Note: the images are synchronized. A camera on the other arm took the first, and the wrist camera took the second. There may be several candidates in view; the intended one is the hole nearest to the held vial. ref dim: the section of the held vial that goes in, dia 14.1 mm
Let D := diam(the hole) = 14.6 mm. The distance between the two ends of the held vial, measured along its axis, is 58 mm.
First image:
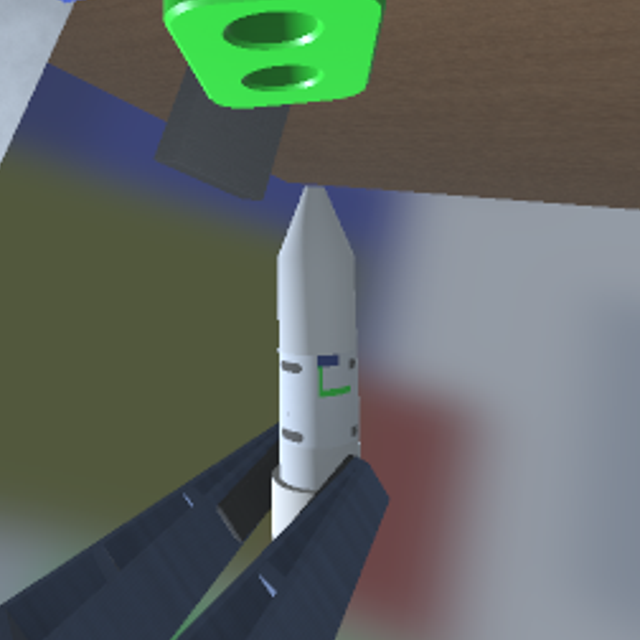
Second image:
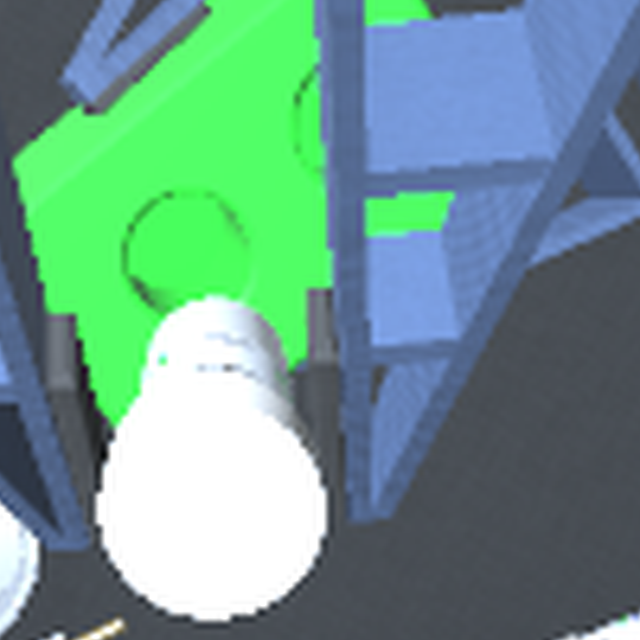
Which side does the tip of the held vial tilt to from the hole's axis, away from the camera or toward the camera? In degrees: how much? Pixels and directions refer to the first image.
toward, 7°

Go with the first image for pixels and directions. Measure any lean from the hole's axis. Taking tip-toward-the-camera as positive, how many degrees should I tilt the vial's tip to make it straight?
-7 degrees

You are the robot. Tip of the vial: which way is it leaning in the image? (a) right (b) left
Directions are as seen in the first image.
a

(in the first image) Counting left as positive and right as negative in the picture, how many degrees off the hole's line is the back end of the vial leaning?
4°

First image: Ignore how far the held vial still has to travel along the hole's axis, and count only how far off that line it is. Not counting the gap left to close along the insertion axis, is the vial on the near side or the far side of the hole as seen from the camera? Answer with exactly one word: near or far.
far

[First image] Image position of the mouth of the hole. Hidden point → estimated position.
(282, 79)

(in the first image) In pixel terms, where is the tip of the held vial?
(314, 186)

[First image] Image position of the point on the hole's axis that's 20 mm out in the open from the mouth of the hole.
(290, 180)

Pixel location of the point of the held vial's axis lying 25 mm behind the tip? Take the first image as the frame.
(317, 326)

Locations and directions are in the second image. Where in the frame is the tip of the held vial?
(218, 341)

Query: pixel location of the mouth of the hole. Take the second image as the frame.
(190, 260)

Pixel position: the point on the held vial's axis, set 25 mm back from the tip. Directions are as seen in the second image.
(216, 401)

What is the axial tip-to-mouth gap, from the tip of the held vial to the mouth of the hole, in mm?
21.1 mm

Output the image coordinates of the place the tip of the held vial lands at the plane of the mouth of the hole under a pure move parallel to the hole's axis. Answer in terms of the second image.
(194, 305)

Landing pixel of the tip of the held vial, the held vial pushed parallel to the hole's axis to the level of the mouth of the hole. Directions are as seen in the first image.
(304, 81)

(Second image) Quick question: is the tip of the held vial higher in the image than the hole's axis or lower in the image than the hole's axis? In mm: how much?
lower, 5.1 mm
